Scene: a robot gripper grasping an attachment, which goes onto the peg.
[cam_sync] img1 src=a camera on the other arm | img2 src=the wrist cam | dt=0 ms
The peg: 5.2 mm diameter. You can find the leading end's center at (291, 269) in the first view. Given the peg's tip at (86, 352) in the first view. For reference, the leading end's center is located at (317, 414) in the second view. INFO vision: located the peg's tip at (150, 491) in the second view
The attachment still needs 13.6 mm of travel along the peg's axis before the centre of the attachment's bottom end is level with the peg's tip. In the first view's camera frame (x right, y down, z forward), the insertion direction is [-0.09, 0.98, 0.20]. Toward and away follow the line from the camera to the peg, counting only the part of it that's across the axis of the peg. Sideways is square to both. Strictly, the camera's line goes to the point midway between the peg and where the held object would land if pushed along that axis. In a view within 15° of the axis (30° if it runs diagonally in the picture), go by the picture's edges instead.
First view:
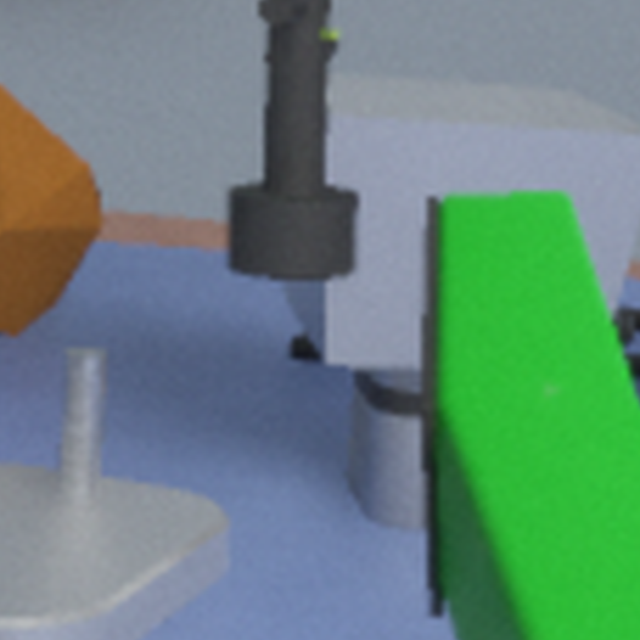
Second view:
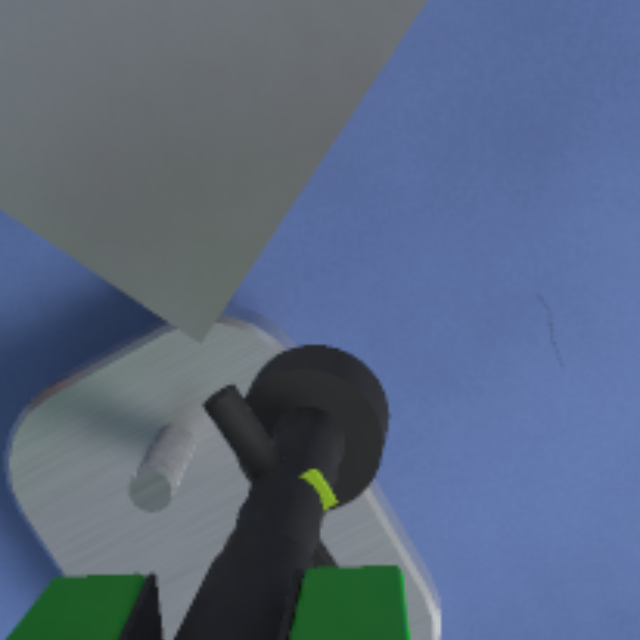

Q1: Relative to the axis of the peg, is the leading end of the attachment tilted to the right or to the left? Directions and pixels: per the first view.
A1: Right
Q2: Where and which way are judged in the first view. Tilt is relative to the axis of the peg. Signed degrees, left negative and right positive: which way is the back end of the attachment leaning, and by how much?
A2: -2°
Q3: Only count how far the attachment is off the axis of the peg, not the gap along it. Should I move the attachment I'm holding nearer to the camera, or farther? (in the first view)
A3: I should move it farther.
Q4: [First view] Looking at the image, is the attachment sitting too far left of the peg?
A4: No
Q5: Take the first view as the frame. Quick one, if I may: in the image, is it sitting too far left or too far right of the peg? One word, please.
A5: right
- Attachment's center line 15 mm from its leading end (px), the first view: (294, 146)
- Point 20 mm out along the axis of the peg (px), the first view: (95, 193)
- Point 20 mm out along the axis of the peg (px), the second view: (120, 550)
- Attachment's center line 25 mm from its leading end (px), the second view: (290, 493)
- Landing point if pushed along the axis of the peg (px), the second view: (327, 381)
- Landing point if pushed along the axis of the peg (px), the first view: (283, 378)
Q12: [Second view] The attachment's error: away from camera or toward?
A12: Toward the camera.
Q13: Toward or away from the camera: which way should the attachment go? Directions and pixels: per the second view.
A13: Away from the camera
